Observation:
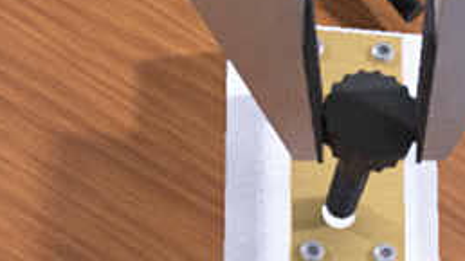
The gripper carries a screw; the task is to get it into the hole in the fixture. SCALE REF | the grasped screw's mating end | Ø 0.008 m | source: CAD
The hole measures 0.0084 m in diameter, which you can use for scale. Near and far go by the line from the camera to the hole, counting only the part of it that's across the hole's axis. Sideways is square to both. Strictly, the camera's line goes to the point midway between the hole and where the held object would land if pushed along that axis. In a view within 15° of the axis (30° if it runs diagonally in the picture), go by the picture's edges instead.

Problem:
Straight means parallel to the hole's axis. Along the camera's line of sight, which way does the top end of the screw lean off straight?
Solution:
Away from the camera
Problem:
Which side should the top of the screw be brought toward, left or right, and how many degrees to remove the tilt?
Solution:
Right, 2°
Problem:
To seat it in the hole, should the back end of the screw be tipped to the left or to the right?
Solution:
right
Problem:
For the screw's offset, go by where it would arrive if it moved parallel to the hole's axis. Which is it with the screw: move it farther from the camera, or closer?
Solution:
Move it closer to the camera, 0.7 mm.
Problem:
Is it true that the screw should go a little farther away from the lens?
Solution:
No
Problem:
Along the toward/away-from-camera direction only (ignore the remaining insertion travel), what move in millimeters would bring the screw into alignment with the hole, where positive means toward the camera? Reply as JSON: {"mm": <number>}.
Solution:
{"mm": 0.7}
